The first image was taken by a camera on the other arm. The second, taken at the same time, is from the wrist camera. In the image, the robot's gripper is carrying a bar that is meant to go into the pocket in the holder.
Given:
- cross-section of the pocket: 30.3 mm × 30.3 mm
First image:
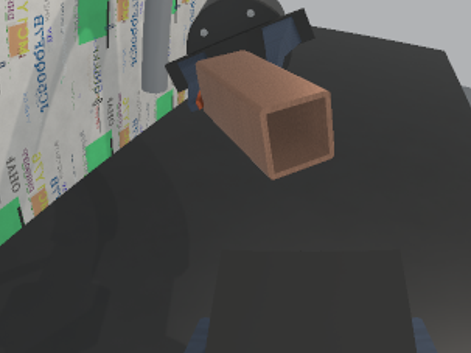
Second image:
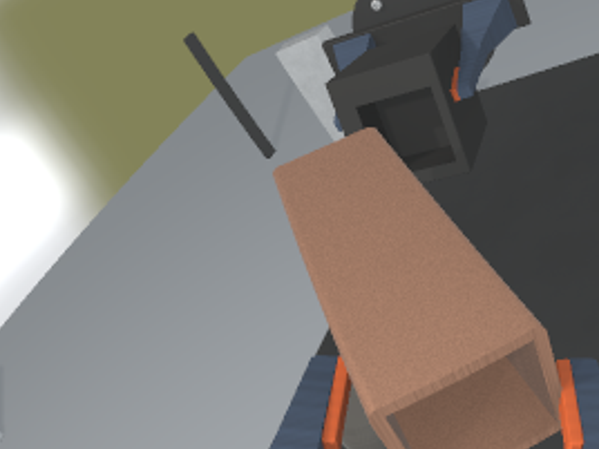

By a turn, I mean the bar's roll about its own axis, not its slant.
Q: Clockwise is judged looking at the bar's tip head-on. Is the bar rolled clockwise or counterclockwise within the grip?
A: clockwise
